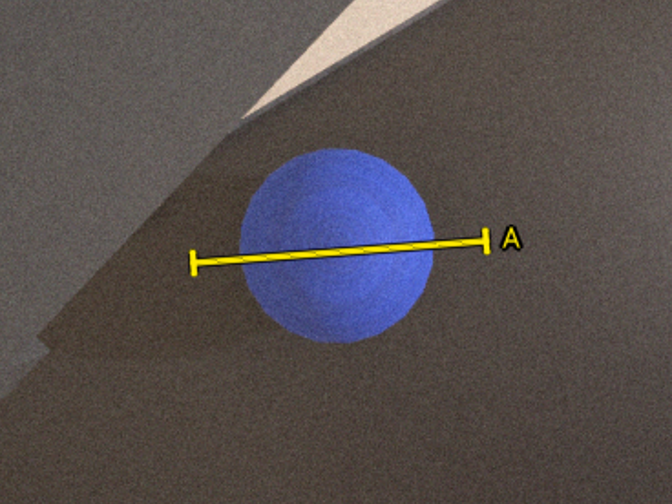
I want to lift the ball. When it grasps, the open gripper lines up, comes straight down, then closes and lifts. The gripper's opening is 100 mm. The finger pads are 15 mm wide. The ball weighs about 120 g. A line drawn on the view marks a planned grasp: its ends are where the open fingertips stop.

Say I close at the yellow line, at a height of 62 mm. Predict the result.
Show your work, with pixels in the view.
Open fingertips: [193, 263] and [486, 241]
Way in: clear.
The fingers overlap it by 11 mm from their tips.
They meet a corner or a slope.
That's too steep for friction to hold.
Answer: It slips out of the fingers as they lift.
